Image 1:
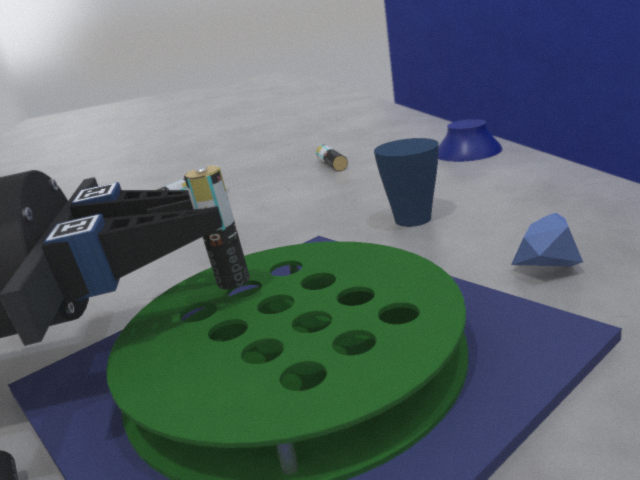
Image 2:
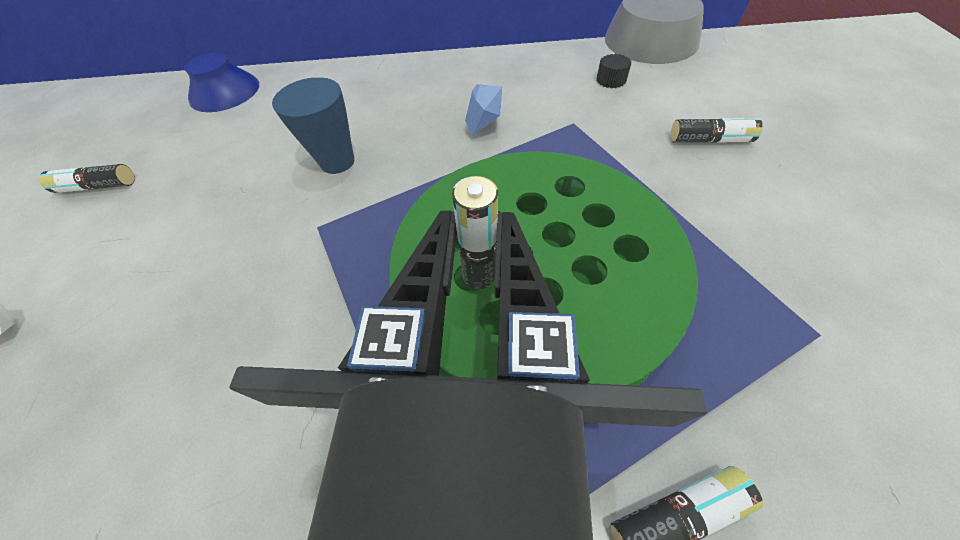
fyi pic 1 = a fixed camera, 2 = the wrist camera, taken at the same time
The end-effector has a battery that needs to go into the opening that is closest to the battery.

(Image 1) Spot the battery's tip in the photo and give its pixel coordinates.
(233, 281)
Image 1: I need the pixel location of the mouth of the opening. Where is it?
(244, 288)
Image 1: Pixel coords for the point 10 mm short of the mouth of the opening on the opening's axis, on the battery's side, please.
(239, 268)
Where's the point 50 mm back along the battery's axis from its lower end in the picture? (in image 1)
(201, 171)
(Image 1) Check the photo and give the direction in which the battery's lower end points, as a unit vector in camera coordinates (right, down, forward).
[0.18, 0.89, 0.43]
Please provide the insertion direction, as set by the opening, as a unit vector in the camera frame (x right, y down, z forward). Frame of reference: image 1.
[0.15, 0.91, 0.40]
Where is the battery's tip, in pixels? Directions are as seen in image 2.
(479, 274)
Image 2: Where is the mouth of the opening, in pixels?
(471, 276)
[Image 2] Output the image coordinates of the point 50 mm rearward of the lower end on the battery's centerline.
(475, 191)
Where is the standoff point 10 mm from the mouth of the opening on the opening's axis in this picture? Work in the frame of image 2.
(469, 263)
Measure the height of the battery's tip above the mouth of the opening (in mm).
6.6 mm
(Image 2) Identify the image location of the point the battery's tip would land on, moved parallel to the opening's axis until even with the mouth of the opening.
(480, 283)
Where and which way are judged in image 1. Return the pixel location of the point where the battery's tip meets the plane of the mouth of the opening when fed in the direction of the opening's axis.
(237, 294)
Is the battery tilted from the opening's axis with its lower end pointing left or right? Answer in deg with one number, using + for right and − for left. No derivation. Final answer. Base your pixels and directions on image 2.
-1
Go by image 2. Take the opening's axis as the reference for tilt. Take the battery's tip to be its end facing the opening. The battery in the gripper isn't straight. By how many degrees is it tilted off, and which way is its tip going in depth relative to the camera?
2°, tip away from the camera
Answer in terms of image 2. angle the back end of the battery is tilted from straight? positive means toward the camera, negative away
+2°
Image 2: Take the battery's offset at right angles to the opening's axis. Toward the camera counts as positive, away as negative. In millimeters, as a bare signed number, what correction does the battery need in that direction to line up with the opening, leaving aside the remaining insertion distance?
-4.1
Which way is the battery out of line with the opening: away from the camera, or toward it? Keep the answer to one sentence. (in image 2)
It is out of line toward the camera.
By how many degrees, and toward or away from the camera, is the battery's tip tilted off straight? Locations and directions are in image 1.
2 degrees, away from the camera.
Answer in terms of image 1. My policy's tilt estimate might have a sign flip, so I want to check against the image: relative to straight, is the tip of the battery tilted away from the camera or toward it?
The tip is tilted away from the camera.
